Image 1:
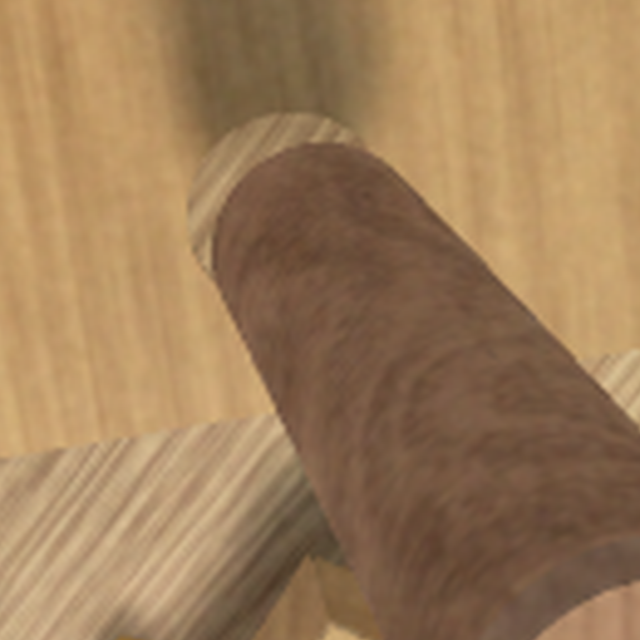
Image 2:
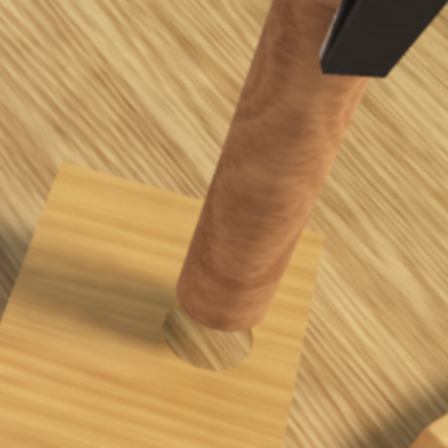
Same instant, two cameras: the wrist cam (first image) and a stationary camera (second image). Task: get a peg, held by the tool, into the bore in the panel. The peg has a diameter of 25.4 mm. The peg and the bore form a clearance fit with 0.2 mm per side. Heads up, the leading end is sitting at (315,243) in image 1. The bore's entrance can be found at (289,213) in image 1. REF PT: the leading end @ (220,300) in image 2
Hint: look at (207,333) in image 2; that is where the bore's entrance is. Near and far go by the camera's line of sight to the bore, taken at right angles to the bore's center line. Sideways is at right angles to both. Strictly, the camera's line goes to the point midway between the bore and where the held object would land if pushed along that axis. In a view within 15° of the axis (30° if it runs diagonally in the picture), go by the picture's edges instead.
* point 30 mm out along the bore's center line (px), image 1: (329,293)
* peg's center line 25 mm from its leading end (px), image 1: (364,312)
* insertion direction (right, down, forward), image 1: [-0.02, -0.38, 0.92]
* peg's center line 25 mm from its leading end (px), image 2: (244,238)
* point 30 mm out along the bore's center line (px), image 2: (235,266)
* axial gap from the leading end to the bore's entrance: 13.7 mm
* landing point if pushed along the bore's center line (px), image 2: (207,329)
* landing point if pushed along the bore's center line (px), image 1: (298,209)
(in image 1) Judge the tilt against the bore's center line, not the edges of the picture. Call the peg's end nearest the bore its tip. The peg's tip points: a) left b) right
a
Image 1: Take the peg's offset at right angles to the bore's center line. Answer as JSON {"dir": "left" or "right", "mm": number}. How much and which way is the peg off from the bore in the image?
{"dir": "right", "mm": 1.2}
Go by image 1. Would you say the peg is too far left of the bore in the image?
No
